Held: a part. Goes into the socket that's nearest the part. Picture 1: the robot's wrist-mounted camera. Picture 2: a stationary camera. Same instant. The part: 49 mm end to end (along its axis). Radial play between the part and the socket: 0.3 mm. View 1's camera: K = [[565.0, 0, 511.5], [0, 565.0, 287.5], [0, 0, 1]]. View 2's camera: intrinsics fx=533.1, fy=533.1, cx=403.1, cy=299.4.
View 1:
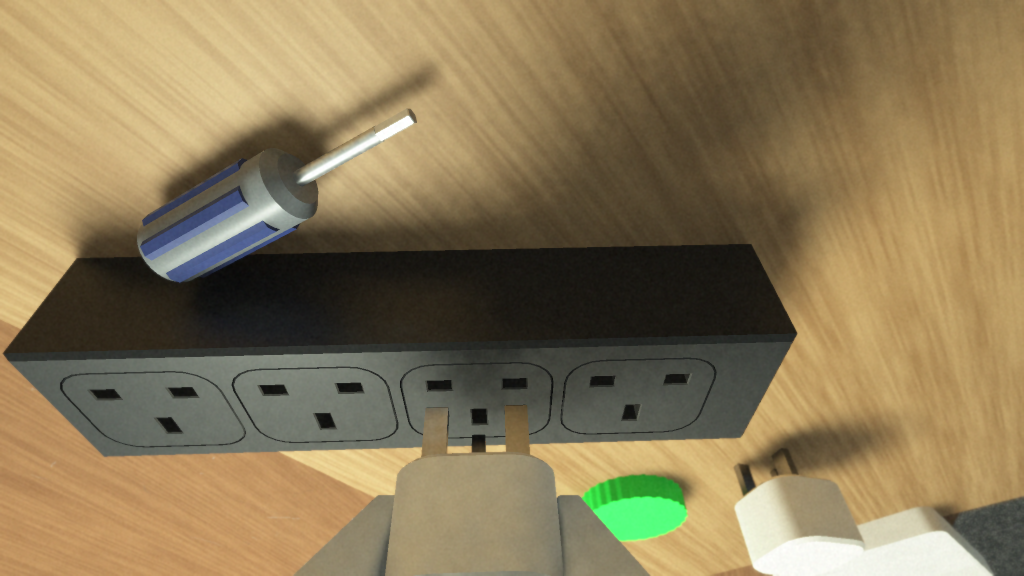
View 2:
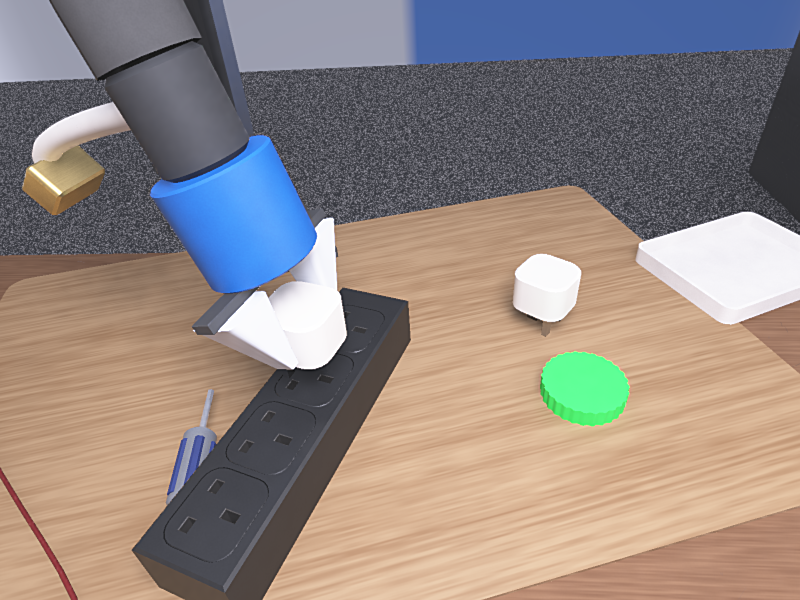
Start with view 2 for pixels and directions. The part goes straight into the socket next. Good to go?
Yes. It's lined up and straight, so guide it straight in.
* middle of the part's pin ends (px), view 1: [478, 427]
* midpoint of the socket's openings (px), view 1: [478, 403]
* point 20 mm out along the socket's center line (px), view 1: [477, 464]
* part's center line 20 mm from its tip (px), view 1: [477, 492]
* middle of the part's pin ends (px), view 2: [312, 366]
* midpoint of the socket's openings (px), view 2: [314, 375]
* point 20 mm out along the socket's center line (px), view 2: [309, 352]
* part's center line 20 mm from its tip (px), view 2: [306, 341]
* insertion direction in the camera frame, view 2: [0.06, 0.79, 0.62]
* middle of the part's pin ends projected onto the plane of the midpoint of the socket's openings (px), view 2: [314, 375]
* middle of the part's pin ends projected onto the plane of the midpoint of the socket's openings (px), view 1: [478, 403]
